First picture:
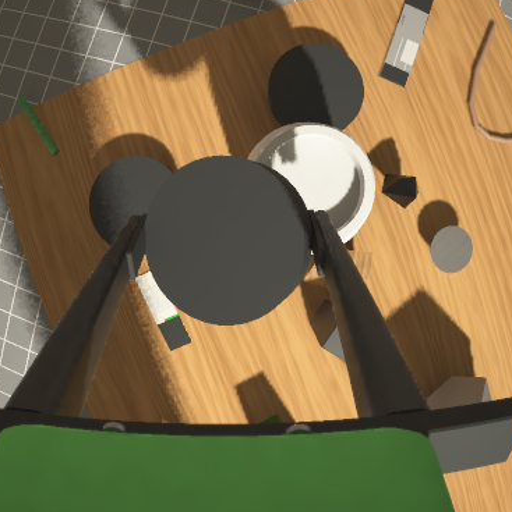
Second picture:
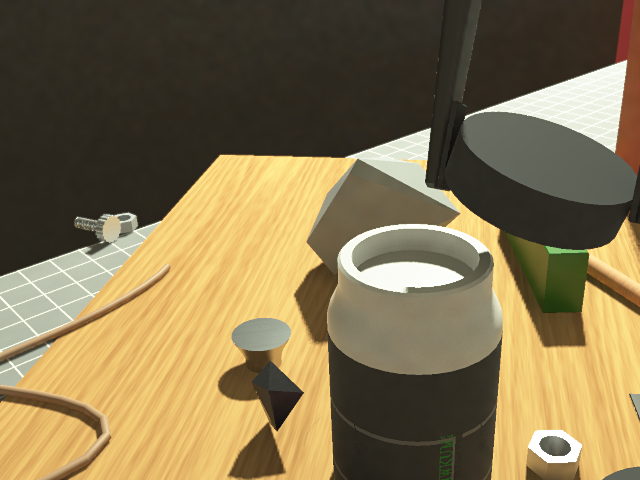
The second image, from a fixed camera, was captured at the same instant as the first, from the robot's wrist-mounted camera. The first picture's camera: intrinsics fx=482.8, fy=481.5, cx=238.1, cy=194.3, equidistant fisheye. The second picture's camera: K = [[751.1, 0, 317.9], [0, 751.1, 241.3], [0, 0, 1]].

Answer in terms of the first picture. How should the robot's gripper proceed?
Tilt the grasped cap's tail end 16.8° right, pivoting on its leading end. Move the grasped cap 32.9 mm right and 21.1 mm up in the image. Then slide it straight on.
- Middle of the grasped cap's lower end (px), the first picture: (235, 237)
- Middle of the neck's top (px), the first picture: (313, 185)
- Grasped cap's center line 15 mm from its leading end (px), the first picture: (221, 241)
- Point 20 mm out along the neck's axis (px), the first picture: (320, 182)
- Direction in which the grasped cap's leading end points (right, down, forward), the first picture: [0.32, 0.00, 0.95]
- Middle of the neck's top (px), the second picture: (414, 255)
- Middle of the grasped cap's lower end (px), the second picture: (530, 197)
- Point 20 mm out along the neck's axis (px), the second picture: (415, 203)
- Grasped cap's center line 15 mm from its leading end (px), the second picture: (547, 159)
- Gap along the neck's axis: 20.4 mm
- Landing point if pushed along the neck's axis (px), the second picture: (525, 250)
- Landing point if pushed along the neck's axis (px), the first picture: (236, 235)
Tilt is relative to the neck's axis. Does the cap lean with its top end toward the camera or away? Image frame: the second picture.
toward
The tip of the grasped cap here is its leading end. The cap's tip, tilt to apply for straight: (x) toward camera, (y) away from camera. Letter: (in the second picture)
x
